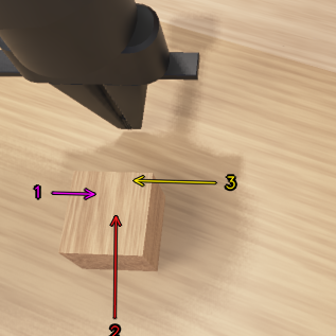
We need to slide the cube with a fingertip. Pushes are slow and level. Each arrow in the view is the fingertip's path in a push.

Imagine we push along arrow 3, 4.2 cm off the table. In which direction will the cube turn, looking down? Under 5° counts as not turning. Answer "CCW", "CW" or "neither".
CCW

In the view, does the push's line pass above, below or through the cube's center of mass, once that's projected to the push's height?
Above it

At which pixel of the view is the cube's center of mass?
[116, 222]

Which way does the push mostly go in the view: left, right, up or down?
left
